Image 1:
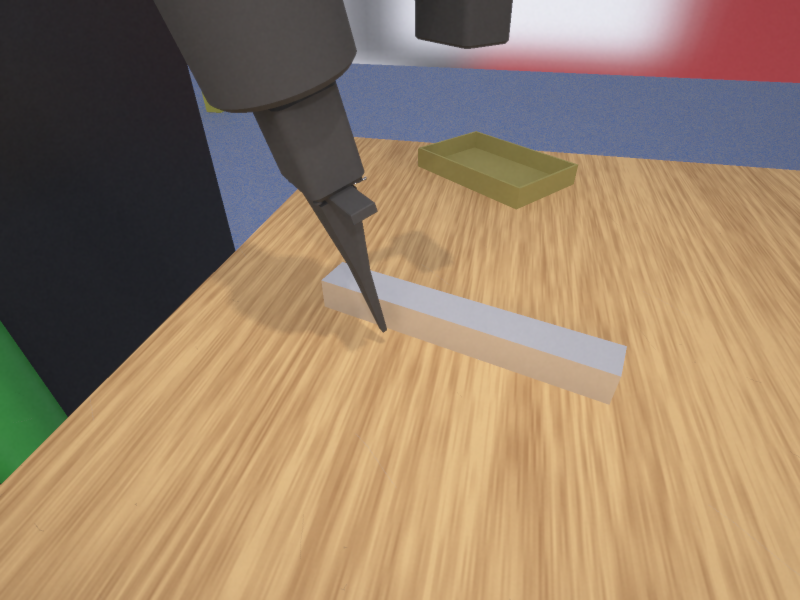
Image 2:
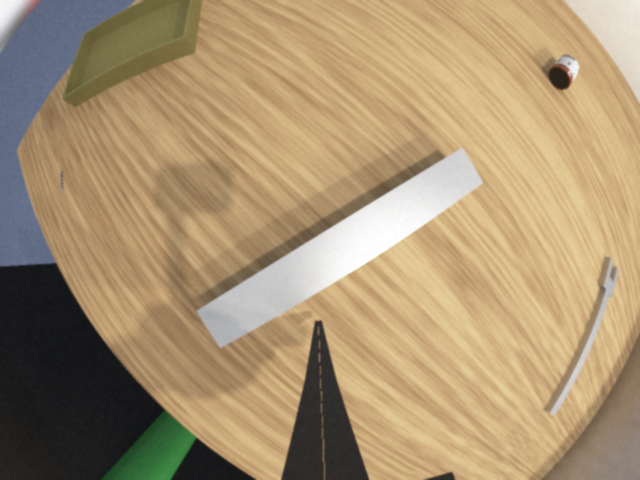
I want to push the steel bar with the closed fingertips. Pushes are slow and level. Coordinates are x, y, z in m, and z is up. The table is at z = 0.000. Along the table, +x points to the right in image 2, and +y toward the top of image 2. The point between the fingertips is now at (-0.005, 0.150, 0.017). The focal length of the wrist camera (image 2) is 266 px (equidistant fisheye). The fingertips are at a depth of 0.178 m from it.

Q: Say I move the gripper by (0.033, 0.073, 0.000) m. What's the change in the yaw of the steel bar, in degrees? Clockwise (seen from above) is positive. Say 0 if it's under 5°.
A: 0

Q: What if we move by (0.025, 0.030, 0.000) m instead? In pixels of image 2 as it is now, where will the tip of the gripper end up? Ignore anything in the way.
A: (354, 280)

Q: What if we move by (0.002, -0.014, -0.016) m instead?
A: (320, 333)
